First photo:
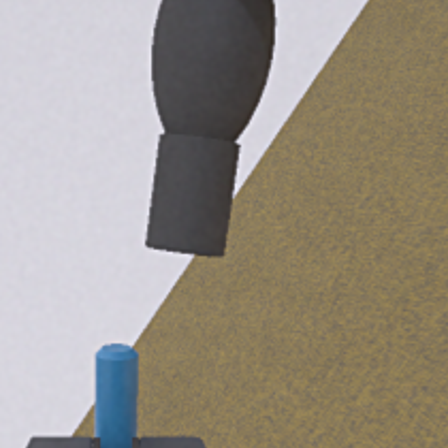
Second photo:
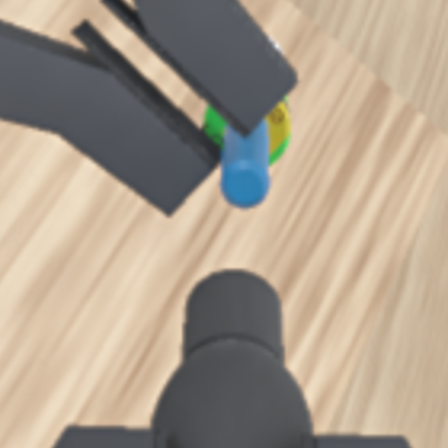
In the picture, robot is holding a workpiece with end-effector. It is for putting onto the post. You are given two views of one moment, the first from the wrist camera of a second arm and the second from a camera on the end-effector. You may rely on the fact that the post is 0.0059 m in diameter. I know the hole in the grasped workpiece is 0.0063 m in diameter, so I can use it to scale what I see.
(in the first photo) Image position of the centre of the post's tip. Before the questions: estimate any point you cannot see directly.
(116, 347)
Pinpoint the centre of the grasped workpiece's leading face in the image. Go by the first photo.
(184, 252)
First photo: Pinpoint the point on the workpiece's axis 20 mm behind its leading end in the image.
(205, 100)
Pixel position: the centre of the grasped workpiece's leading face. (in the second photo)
(233, 311)
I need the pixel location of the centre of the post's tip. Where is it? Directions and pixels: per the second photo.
(244, 186)
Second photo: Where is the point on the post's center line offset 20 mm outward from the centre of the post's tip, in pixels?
(243, 229)
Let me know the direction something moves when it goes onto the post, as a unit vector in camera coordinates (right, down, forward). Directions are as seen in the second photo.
[0.02, -0.35, 0.94]
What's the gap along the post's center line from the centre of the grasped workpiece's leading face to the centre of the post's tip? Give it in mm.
11.6 mm
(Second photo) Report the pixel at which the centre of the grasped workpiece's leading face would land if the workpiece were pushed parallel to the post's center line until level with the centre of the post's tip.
(234, 281)
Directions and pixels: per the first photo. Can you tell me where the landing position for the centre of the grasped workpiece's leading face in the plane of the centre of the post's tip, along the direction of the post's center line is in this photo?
(182, 334)
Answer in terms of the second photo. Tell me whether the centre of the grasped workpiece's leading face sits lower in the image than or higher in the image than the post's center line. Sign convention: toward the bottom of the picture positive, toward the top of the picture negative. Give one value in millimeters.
+11.6
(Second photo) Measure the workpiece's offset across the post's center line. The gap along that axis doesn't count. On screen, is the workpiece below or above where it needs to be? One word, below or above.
below
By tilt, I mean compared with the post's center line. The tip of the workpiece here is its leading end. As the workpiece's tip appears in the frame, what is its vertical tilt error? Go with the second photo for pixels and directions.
Tip tilted up
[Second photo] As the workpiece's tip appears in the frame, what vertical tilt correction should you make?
Tip tilted down
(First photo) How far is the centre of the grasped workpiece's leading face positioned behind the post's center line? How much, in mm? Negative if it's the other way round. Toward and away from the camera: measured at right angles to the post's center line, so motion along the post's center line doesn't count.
+7.4
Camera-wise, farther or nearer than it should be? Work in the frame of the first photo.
Farther
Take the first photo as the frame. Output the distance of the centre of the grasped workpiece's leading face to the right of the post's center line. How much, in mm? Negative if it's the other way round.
+8.9
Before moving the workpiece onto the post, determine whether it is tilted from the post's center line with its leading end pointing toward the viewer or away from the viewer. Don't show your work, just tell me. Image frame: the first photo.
toward
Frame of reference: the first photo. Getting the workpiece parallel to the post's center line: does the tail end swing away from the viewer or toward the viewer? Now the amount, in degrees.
8 deg toward
